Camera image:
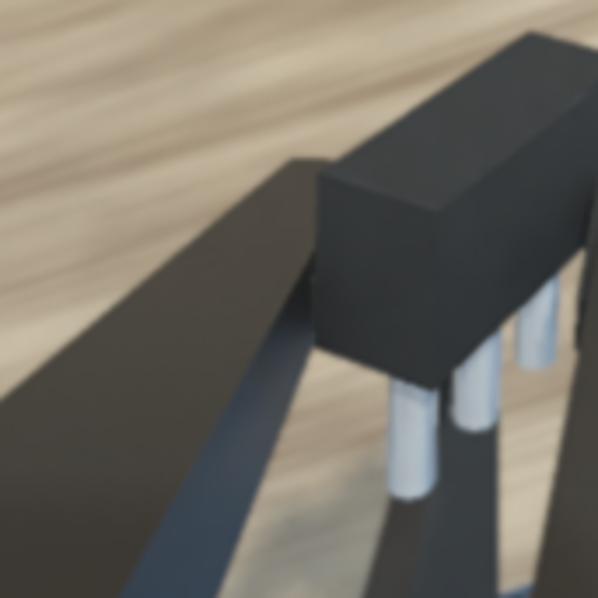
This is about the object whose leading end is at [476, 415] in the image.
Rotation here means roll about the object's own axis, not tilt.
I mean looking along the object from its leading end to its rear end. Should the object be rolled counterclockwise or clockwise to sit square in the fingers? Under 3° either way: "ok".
Clockwise

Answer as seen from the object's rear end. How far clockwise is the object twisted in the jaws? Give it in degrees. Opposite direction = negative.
24

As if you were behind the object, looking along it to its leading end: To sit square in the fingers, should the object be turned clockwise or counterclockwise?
Counterclockwise

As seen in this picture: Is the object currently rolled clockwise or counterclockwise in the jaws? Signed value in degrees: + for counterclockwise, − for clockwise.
-24
